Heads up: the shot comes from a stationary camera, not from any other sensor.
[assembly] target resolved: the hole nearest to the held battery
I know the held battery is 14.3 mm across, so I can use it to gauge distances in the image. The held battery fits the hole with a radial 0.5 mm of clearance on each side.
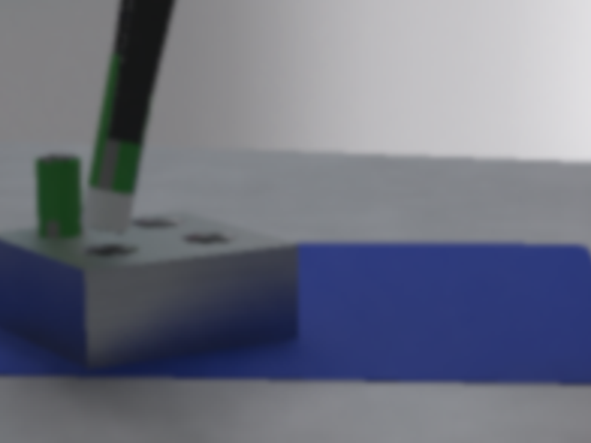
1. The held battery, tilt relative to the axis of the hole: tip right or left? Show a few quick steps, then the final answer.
Tip at [104, 227]
20 mm back along its center line: [116, 160]
If it were straight, that would be at [102, 159]
The difference has a component of 14.3 px right
At about 3.44 px/mm, that's 14.3 / 3.44 = 4.2 mm
Its back end leans asin(4.2 / 20) = 12° that way, so its tip points left
So: Left

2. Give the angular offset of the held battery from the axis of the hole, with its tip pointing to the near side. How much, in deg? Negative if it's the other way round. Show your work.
If it were straight, the held battery would be seen about 80° from end-on
It's seen about 82° from end-on
Its back end leans 82 - 80 = 2° to the far side, so its tip points to the near side
So: 2

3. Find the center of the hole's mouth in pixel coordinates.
[109, 249]

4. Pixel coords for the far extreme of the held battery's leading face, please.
[104, 224]

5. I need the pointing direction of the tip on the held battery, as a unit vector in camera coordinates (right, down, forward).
[-0.18, 0.95, 0.27]

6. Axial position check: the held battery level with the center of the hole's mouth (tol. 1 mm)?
No

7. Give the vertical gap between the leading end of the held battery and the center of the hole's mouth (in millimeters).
6.4 mm

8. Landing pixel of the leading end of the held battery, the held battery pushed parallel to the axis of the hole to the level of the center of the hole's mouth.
[104, 249]

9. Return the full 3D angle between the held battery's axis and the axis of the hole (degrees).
12 degrees
